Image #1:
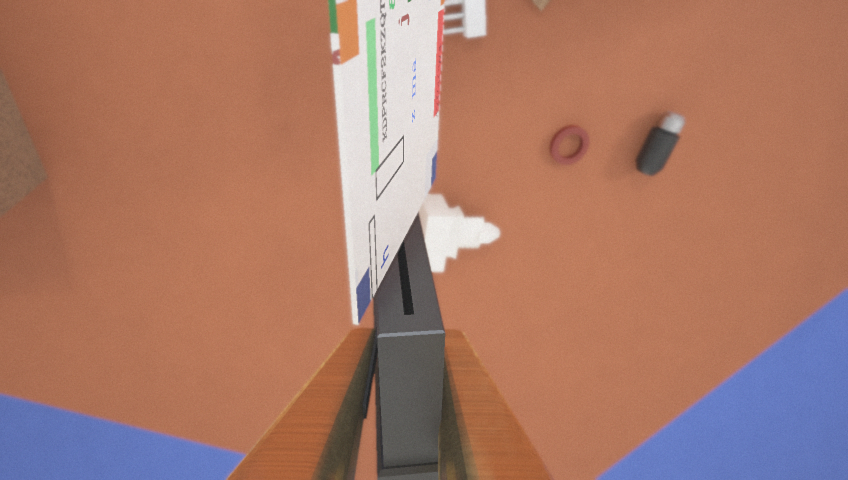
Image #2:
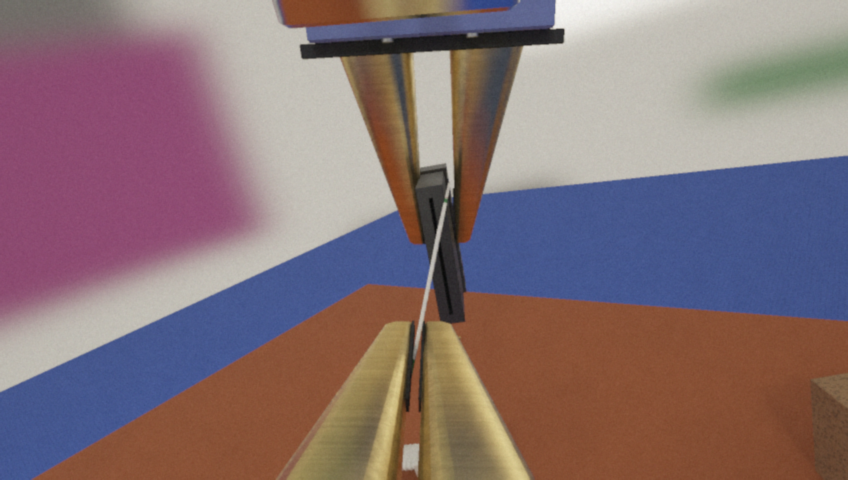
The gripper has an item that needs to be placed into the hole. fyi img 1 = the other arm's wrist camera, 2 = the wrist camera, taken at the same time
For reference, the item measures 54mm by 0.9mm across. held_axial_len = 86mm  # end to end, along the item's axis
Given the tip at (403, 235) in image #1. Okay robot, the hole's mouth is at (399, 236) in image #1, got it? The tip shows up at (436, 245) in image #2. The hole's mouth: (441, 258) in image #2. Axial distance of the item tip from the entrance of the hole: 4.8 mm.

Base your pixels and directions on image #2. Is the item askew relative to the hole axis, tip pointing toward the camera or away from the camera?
away

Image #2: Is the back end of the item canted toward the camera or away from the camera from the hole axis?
toward

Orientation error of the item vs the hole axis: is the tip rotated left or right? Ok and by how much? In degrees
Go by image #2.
right, 1.5 degrees

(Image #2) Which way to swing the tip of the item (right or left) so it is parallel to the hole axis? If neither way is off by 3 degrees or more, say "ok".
ok

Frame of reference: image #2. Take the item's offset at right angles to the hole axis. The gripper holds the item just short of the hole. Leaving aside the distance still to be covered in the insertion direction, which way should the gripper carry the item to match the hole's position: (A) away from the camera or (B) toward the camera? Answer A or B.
A

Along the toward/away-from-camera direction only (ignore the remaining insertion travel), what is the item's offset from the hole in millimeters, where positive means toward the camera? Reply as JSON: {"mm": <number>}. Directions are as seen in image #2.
{"mm": 7.4}

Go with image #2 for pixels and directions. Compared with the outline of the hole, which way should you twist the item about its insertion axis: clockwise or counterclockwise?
Twist it counterclockwise.

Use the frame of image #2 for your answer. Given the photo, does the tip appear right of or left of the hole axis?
left

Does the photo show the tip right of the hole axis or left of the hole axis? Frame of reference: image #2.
left

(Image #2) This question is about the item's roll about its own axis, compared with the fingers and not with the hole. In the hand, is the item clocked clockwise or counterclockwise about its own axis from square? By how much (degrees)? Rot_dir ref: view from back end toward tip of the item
clockwise, 11.5 degrees
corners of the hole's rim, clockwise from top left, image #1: (389, 188), (396, 187), (414, 312), (403, 313)
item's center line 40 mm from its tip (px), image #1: (405, 24)
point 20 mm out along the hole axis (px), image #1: (397, 151)
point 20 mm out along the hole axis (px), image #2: (440, 275)
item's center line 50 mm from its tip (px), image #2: (428, 284)
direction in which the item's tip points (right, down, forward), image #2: [0.08, -0.24, 0.97]
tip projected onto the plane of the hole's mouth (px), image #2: (437, 242)
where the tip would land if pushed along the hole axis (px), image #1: (404, 254)

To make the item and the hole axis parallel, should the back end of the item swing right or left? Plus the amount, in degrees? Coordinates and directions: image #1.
left, 0.9 degrees
